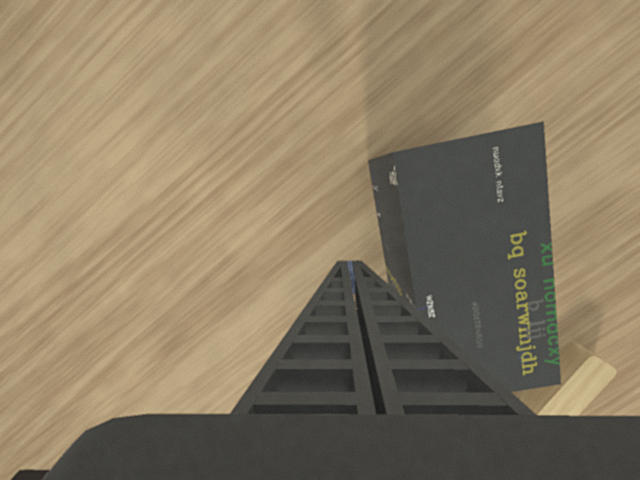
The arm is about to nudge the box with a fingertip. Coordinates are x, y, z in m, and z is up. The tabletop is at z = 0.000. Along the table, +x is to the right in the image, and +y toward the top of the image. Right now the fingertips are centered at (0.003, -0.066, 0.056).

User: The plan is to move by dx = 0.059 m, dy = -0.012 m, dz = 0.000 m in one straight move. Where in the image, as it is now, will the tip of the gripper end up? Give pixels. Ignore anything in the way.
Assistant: (467, 290)

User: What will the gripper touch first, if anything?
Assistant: The box
